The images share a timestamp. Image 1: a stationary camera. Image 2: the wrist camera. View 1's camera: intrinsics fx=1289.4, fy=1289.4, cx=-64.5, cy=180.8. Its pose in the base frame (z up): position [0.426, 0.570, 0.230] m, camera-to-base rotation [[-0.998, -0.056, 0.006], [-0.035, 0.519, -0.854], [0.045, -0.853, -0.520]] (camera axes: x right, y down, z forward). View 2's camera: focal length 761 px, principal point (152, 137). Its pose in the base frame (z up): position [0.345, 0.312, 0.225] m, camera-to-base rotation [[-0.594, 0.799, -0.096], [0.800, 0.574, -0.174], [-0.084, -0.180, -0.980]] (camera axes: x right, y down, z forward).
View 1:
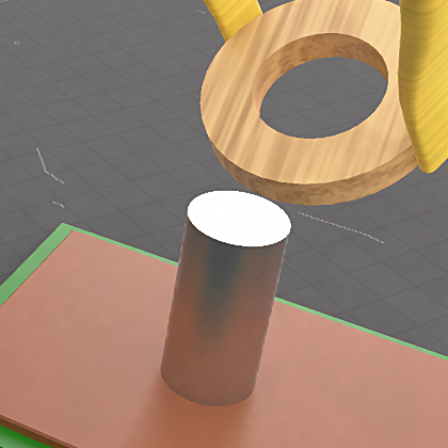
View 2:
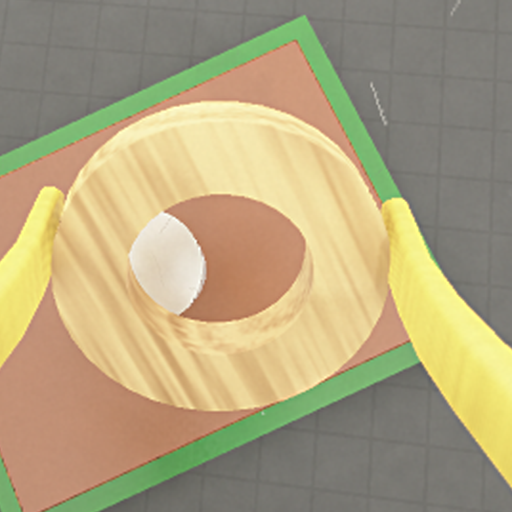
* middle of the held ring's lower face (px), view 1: (325, 108)
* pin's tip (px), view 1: (238, 217)
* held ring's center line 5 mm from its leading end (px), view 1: (321, 94)
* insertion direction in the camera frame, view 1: [-0.05, 0.85, 0.52]
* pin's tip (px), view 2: (143, 267)
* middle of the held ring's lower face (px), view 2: (216, 249)
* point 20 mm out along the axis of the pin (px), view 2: (133, 265)
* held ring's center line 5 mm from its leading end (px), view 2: (218, 265)
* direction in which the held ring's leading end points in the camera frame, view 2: [0.03, -0.38, 0.92]
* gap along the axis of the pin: 37.6 mm
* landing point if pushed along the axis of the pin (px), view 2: (217, 255)
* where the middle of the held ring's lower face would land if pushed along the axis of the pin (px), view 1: (293, 245)

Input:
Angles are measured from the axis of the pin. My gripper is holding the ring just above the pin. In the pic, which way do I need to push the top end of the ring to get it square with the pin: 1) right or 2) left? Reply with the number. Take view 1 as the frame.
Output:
1

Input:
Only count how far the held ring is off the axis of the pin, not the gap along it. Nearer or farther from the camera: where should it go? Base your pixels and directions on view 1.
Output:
farther

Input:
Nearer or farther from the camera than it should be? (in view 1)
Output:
nearer

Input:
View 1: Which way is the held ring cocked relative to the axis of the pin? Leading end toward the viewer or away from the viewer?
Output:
away

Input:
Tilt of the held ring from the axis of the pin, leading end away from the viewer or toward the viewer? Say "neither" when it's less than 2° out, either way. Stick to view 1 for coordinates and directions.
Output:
away

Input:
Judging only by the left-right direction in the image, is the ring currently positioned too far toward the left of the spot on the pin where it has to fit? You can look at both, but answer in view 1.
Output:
No

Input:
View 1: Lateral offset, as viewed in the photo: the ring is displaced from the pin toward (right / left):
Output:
Right
